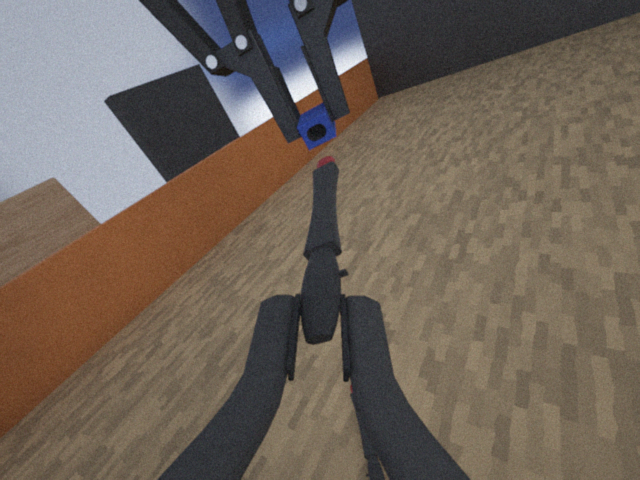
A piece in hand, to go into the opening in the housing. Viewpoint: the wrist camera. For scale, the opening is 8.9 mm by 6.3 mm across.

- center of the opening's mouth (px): (316, 132)
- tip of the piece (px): (326, 162)
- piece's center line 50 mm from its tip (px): (322, 246)
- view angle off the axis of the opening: 17°
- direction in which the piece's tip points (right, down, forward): [0.04, -0.67, 0.74]
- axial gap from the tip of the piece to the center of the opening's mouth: 12 mm
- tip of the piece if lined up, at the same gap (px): (315, 142)
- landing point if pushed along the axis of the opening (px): (326, 152)
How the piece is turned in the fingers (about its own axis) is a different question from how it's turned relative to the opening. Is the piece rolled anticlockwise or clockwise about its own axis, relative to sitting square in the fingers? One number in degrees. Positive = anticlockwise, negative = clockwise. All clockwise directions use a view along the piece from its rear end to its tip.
30
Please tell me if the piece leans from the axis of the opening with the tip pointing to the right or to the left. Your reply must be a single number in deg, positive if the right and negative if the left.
0
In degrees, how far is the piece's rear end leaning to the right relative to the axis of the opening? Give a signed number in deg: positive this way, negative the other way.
0
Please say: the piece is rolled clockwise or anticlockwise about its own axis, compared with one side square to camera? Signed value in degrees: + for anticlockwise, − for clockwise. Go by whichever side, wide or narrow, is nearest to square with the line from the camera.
32
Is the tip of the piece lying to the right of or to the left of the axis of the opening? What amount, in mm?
right, 5 mm
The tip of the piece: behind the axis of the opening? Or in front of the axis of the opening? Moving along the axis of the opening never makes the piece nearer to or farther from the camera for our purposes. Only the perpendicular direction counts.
behind
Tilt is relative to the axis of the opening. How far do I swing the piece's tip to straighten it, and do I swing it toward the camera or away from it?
4°, away from the camera
